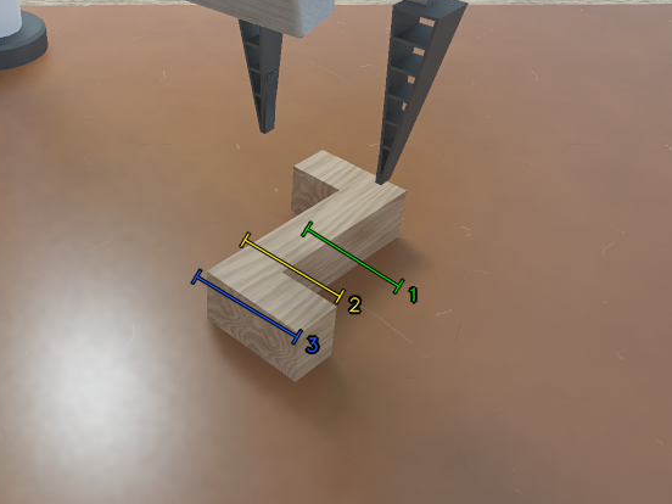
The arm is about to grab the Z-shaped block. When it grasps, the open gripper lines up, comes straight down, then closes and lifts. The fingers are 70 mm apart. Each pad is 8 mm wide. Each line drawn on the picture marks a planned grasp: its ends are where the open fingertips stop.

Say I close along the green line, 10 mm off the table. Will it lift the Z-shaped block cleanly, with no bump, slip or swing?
Yes.
